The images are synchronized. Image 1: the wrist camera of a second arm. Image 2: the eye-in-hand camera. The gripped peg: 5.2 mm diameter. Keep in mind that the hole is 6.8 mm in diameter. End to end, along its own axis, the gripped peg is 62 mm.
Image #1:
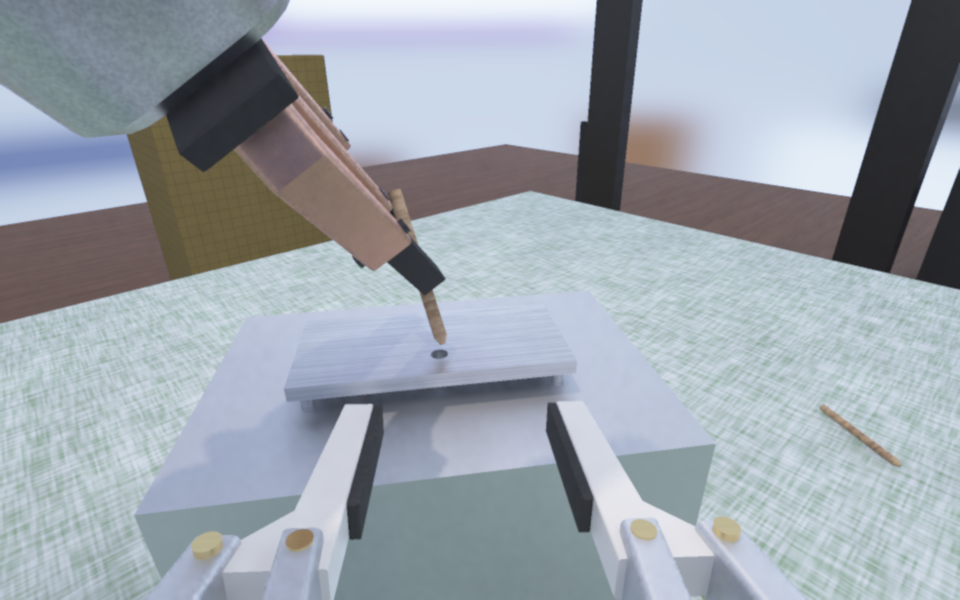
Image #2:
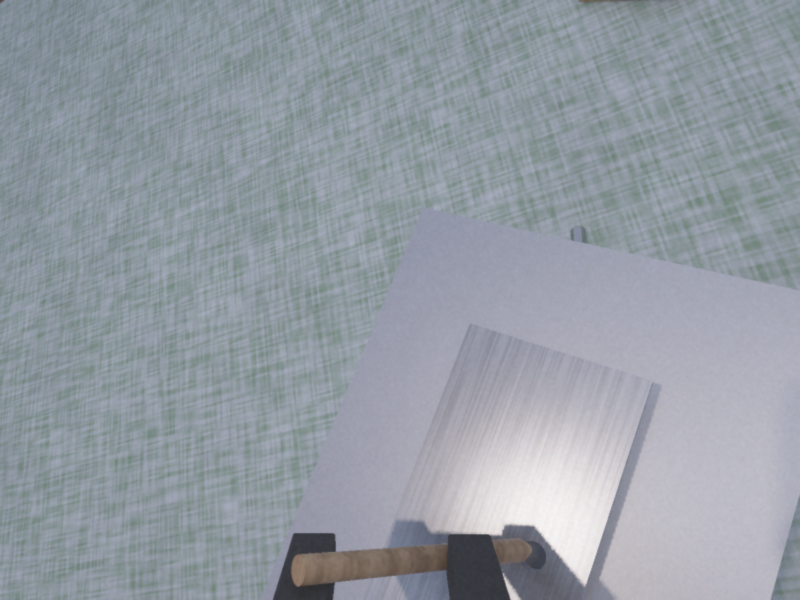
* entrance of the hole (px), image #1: (439, 354)
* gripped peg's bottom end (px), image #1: (442, 344)
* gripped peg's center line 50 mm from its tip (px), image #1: (403, 220)
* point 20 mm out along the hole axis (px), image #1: (436, 307)
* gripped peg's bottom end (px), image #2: (528, 549)
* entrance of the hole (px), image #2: (531, 555)
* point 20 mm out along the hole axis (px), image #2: (515, 562)
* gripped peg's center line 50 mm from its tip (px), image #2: (352, 565)
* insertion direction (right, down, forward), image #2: [0.39, 0.31, 0.87]
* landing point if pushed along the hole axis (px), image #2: (531, 548)
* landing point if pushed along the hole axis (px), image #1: (443, 352)
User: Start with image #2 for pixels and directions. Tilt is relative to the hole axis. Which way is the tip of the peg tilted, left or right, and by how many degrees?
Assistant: Right, 31 degrees
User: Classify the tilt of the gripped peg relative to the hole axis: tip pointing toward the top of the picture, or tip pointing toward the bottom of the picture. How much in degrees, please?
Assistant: up, 1°
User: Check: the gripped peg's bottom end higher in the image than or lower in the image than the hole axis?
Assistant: higher
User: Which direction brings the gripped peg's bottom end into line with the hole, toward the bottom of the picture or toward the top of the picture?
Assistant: down
